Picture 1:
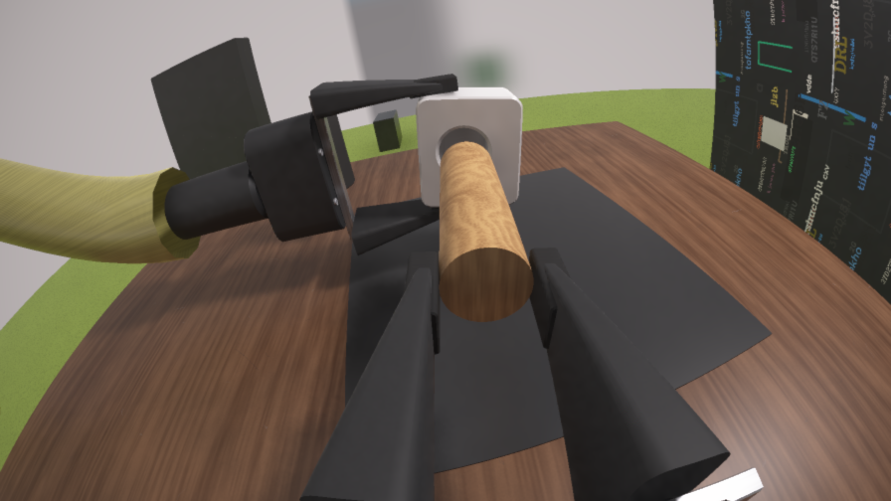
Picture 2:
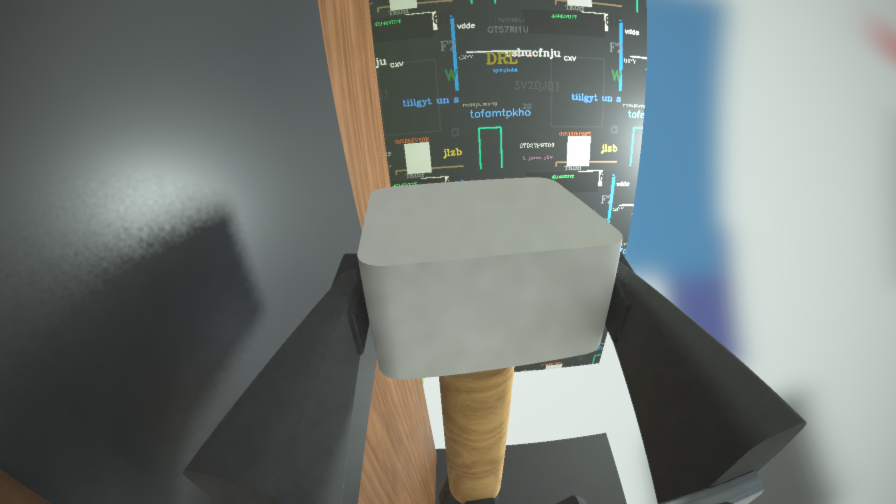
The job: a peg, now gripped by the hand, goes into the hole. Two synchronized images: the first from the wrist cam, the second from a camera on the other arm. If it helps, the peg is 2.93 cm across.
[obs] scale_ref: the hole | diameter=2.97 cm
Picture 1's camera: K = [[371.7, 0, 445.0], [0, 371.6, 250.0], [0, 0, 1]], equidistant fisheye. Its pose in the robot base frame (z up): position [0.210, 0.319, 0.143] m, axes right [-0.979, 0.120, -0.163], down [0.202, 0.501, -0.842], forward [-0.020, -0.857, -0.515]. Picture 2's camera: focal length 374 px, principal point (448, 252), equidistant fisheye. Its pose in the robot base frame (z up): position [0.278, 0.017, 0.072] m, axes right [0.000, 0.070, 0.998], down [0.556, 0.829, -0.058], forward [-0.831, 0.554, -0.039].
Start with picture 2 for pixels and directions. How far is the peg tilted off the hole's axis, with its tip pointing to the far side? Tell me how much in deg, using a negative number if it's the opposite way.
0
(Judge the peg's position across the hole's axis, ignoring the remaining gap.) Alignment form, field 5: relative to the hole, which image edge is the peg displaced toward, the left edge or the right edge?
Left edge
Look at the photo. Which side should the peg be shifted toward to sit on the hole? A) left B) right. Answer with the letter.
B
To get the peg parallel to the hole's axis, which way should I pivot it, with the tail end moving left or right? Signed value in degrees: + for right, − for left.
0
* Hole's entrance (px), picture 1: (463, 152)
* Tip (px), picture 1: (466, 166)
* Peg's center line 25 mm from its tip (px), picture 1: (469, 183)
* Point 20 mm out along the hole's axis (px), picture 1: (466, 164)
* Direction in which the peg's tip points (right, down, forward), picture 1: [-0.01, -0.54, 0.84]
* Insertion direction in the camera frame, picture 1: [-0.01, -0.55, 0.84]
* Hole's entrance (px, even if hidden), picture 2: (485, 316)
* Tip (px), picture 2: (476, 350)
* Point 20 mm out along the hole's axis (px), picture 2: (484, 358)
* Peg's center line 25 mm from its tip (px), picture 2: (475, 394)
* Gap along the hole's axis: 16.1 mm
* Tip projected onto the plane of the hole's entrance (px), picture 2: (476, 316)
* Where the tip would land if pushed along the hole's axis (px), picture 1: (464, 157)
